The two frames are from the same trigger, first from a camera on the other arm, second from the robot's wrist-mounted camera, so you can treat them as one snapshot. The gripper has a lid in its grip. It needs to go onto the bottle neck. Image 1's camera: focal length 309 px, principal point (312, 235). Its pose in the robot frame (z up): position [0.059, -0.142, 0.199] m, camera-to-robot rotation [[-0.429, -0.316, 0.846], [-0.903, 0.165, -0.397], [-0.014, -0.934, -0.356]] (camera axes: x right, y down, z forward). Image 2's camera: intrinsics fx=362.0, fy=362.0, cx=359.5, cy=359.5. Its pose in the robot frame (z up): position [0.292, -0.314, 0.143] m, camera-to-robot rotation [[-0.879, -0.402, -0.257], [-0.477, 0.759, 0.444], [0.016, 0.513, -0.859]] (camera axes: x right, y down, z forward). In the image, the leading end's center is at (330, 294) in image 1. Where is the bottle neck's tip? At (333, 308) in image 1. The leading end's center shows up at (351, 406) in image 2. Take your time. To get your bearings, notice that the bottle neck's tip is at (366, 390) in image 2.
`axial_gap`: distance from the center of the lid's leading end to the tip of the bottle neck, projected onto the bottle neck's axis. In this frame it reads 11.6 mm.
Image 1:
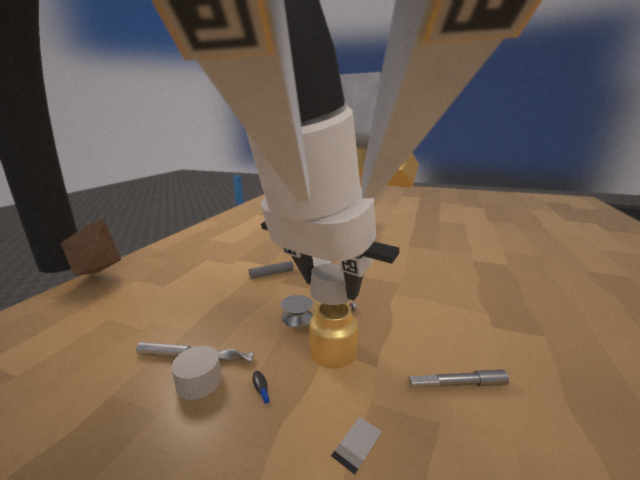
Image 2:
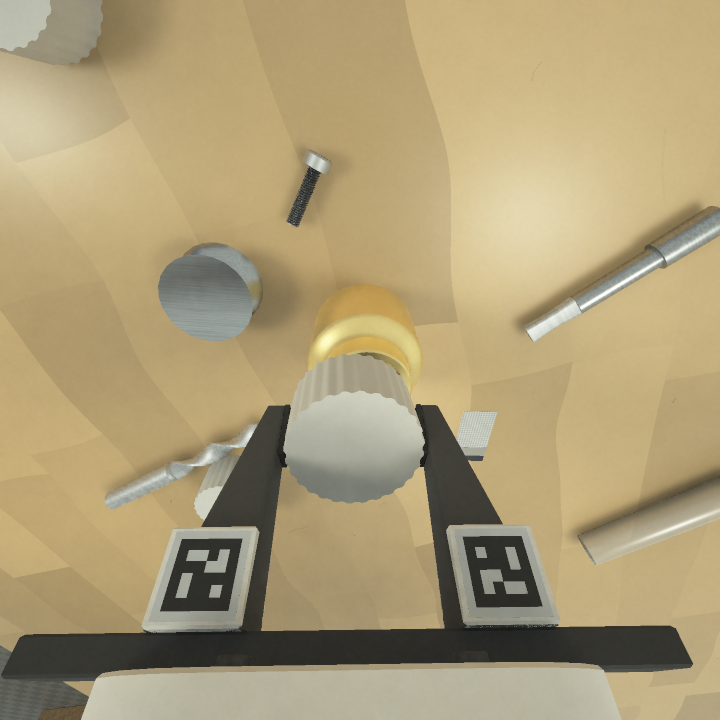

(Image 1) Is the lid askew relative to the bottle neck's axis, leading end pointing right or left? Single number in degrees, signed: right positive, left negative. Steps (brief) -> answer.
Leading end at (330, 294)
20 mm back along its center line: (332, 272)
If it were straight, that would be at (330, 273)
The difference has a component of 2.0 px right
At about 1.2 px/mm, that's 2.0 / 1.2 = 1.7 mm
Its back end leans asin(1.7 / 20) = 5° that way, so its leading end points left
Answer: -5
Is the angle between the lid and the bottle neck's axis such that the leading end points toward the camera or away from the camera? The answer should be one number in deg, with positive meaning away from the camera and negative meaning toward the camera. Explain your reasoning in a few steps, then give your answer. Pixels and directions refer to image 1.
If it were straight, the lid would be seen about 58° from end-on
It's seen about 62° from end-on
Its back end leans 62 - 58 = 4° away from the camera, so its leading end points toward the camera
Answer: -4
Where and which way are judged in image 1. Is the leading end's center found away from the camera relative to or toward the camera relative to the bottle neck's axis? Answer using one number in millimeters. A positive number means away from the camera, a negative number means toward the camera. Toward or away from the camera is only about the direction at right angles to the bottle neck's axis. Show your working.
Image 1: leading end at (330, 294), bottle neck at (333, 308)
Image 2: leading end at (351, 406), bottle neck at (366, 390)
Let g be the gap along the axis, d the offset away from image 1's camera, and s the offset to the right in image 1
s ≈ -3.0 mm
In image 1 it looks 12.1 mm out along the axis: 0.83 g + 0.56 d = 12.1
In image 2 it looks 4.7 mm out along the axis: 0.58 g - 0.71 d - 0.4 s = 4.7
Solving: g = 11.5 mm, d = 4.5 mm
Answer: 4.5
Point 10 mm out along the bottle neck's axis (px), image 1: (333, 298)
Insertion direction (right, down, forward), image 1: [0.01, 0.93, 0.36]
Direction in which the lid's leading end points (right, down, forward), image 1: [-0.07, 0.95, 0.31]
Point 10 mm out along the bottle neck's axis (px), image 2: (367, 409)
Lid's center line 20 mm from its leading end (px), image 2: (354, 449)
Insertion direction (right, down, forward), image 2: [-0.02, -0.51, 0.86]
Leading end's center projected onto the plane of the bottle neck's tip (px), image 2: (351, 384)
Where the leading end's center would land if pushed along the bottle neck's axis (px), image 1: (330, 305)
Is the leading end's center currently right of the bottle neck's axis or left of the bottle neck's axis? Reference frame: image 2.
Left
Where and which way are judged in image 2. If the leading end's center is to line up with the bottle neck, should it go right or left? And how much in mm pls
Right, 4.9 mm
